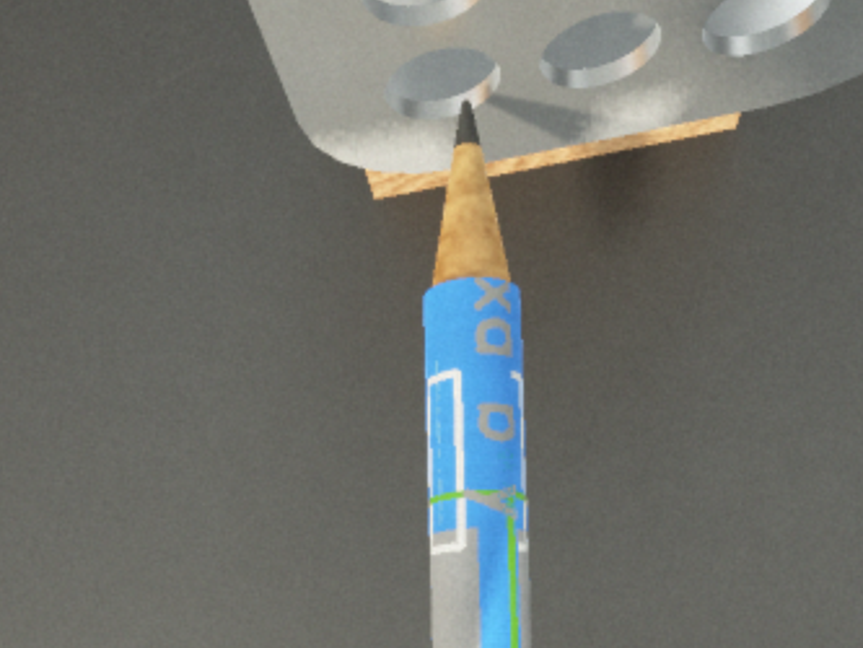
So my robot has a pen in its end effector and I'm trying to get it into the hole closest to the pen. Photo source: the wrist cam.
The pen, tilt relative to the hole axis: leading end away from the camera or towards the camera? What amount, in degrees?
1° towards
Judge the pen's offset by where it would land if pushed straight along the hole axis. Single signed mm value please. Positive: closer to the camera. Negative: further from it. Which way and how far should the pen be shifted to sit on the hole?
2
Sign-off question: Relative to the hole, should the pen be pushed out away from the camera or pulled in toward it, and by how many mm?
In toward the camera, 2 mm
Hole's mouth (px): (442, 85)
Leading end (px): (466, 102)
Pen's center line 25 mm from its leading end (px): (472, 333)
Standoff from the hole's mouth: 1 mm
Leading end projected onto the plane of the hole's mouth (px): (464, 90)
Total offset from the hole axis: 3 mm
